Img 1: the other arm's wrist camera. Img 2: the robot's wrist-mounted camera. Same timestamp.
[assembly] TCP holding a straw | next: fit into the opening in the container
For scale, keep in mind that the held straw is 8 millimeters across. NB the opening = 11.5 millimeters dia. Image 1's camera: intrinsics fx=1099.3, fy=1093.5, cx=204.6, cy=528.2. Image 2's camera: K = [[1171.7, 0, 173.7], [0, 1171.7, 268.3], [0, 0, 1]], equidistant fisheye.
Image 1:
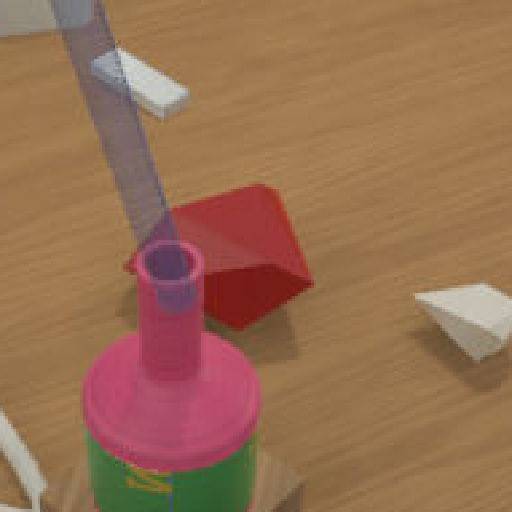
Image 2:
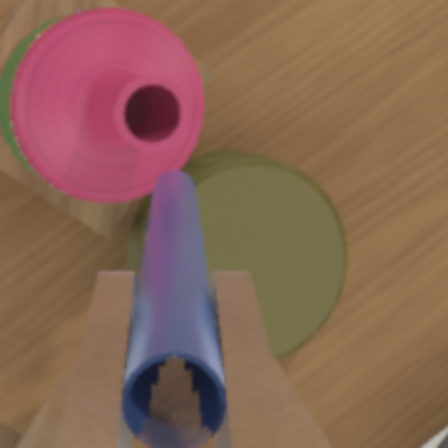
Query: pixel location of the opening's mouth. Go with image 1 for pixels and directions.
(169, 262)
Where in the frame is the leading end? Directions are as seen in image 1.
(178, 300)
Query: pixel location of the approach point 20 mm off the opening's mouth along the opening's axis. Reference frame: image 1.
(168, 188)
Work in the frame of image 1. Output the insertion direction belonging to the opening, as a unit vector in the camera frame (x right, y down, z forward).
[-0.02, 0.57, 0.82]
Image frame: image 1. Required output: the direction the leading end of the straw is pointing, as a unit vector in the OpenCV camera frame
[0.23, 0.57, 0.79]
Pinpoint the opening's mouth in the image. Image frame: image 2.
(152, 113)
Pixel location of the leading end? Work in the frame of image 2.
(174, 190)
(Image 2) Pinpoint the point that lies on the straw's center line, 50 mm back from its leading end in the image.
(174, 227)
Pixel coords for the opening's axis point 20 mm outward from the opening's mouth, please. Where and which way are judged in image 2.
(178, 118)
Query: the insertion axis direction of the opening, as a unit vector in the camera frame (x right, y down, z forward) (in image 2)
[-0.25, -0.17, 0.95]
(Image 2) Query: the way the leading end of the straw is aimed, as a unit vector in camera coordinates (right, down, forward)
[0.00, -0.18, 0.98]
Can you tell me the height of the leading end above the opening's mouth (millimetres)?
3.1 mm
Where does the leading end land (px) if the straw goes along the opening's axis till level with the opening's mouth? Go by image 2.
(170, 188)
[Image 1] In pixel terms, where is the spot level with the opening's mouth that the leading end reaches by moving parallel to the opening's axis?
(178, 311)
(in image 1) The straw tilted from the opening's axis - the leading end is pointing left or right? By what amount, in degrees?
right, 14°
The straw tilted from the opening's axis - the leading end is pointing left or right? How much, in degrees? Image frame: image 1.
right, 14°
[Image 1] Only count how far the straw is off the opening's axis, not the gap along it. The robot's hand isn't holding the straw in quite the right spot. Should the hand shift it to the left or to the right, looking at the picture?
It should shift it to the left.
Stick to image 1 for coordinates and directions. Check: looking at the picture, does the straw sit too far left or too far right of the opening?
Too far right
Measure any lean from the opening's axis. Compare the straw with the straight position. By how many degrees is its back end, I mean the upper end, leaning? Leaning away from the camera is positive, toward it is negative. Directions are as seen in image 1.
+2°
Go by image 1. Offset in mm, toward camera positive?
15.2 mm
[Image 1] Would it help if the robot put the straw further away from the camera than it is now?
Yes
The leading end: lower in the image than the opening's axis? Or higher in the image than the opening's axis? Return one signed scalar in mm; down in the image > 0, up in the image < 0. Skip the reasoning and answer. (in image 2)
+14.9
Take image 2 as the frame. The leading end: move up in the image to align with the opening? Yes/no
yes
